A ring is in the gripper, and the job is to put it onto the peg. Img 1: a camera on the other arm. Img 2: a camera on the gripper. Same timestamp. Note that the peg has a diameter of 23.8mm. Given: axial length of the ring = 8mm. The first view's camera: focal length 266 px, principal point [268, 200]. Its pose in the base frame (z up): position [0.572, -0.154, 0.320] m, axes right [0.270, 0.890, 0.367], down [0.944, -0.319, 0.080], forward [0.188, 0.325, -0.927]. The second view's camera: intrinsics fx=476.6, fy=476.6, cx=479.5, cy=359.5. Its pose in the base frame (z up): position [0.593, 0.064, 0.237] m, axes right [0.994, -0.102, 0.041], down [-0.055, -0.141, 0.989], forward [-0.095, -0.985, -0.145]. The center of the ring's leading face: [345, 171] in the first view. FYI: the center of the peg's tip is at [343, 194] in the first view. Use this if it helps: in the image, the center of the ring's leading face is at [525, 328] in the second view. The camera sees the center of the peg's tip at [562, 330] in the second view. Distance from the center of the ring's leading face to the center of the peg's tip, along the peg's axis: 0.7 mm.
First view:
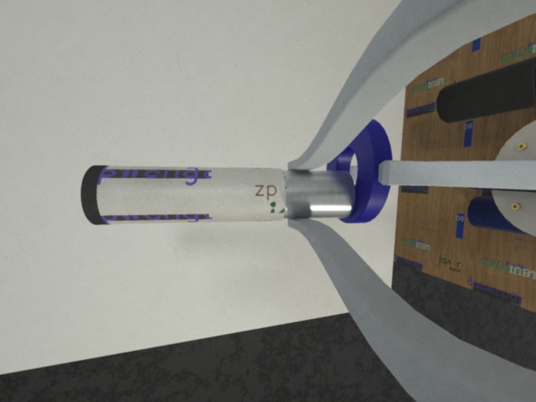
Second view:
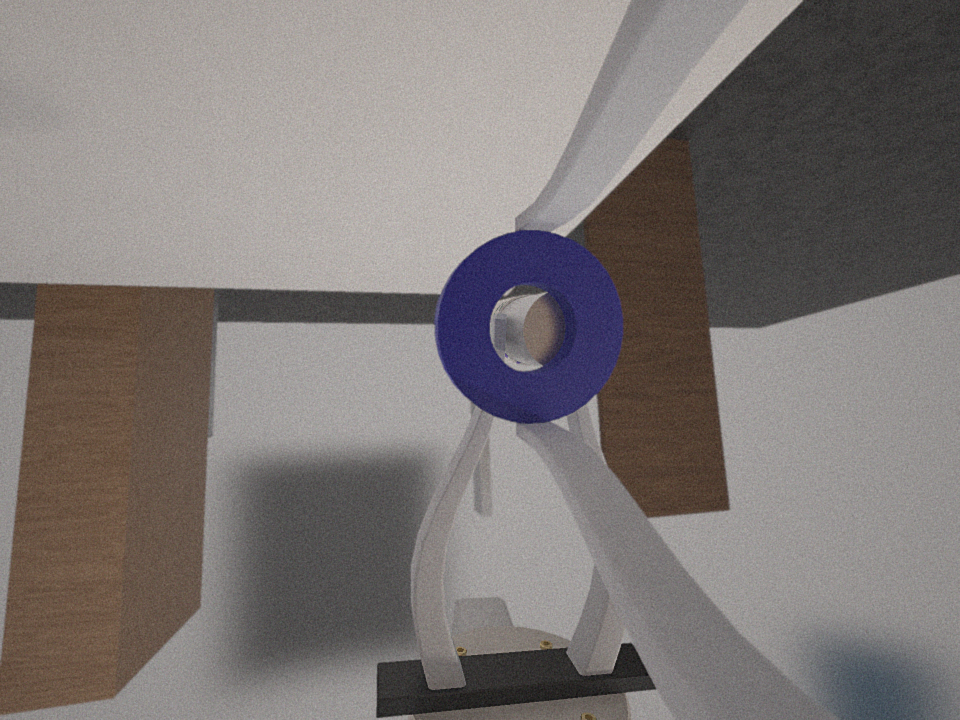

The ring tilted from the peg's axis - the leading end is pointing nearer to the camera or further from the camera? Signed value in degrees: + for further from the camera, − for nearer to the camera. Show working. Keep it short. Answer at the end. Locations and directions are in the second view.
If it were straight, the ring would be seen about 17° from end-on
It's seen about 17° from end-on
Its back end leans 17 - 17 = 0°
Answer: 0
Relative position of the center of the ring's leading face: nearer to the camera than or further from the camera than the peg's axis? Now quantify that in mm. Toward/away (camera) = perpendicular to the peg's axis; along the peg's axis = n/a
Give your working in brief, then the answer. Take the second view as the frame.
The second view: leading end at [525, 328], peg at [562, 330]
The first view: leading end at [345, 171], peg at [343, 194]
Let g be the gap along the axis, d the offset away from the second view's camera, and s the offset downward in the second view
s ≈ -0.6 mm
In the second view it looks -10.5 mm out along the axis: 0.37 g + 0.93 d + 0.01 s = -10.5
In the first view it looks 0.7 mm out along the axis: 0.9 g - 0.03 d + 0.43 s = 0.7
Solving: g = 0.7 mm, d = -11.6 mm
Answer: nearer, 11.6 mm
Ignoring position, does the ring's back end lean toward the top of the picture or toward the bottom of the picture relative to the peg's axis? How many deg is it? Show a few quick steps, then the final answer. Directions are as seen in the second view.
Leading end at [525, 328]
10 mm back along its center line: [536, 328]
If it were straight, that would be at [536, 328]
The difference has a component of 0.0 px toward the top of the picture
At about 3.76 px/mm, that's 0.0 / 3.76 = 0.0 mm
Its back end leans asin(0.0 / 10) = 0° that way
Answer: 0 degrees
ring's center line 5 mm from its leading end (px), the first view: [354, 171]
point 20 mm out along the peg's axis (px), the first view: [380, 194]
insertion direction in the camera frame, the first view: [-0.99, 0.01, -0.16]
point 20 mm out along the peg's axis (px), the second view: [591, 330]
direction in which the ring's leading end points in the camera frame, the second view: [-0.20, -0.06, 0.98]
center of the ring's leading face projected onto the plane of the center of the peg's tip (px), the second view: [524, 328]
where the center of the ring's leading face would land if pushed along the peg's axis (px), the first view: [344, 171]
